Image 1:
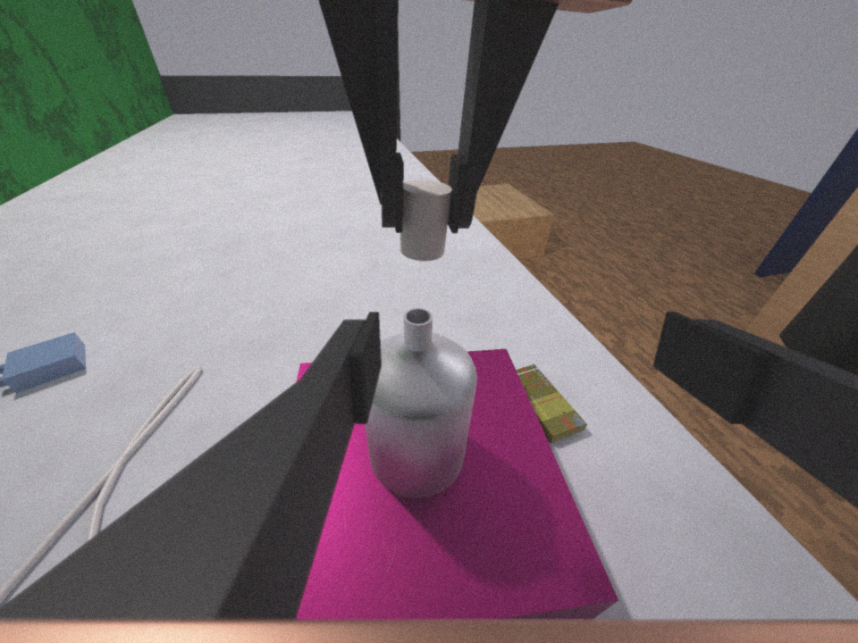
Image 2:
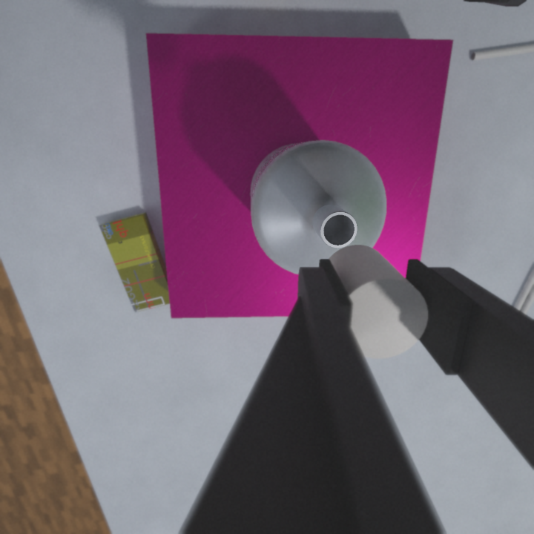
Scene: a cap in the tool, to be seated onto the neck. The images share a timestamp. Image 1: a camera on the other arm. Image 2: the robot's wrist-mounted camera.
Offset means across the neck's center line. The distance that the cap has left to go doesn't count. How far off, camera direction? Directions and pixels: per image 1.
6.5 mm too far from the camera.
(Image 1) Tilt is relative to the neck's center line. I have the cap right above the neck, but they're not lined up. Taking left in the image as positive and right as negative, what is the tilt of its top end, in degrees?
-3°
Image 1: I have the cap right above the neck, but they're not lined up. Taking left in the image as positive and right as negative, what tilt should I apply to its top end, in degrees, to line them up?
3°
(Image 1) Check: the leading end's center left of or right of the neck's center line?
Right
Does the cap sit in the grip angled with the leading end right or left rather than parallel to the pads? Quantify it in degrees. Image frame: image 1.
0°
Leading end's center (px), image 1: (422, 251)
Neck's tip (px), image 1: (418, 316)
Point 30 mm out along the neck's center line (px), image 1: (418, 251)
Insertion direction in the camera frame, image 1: [-0.02, 0.78, 0.62]
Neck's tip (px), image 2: (339, 230)
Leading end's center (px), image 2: (354, 276)
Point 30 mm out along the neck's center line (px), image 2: (368, 256)
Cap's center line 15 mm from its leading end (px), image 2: (370, 301)
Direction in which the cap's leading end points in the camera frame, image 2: [0.01, -0.33, 0.94]
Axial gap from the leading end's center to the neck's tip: 26.9 mm
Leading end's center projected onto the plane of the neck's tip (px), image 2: (331, 249)
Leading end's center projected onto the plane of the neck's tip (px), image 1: (421, 307)
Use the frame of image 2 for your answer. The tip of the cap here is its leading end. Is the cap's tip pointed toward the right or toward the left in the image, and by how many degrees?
Toward the right, 3°
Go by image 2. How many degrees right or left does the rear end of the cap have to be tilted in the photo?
3° right.
